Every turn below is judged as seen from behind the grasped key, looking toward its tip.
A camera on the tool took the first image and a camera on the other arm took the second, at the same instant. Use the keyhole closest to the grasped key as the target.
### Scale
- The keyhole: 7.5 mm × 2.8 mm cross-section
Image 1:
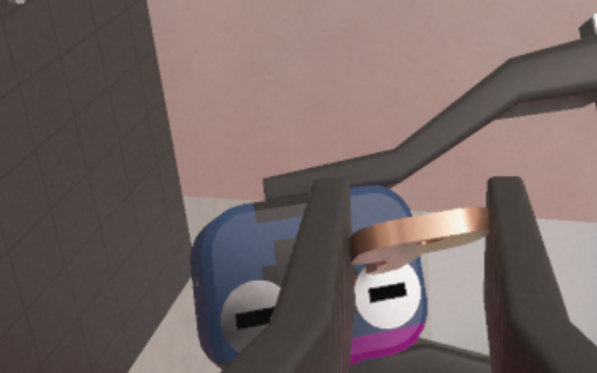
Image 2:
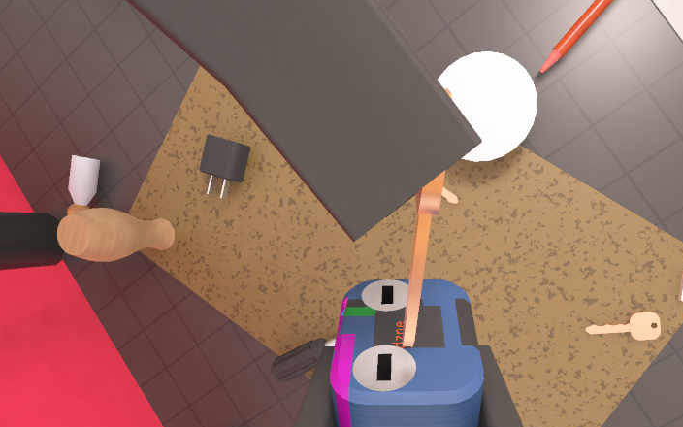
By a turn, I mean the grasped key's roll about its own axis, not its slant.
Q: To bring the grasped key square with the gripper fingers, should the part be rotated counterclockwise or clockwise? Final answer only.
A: clockwise
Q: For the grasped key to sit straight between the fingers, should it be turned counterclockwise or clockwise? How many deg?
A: clockwise, 11°
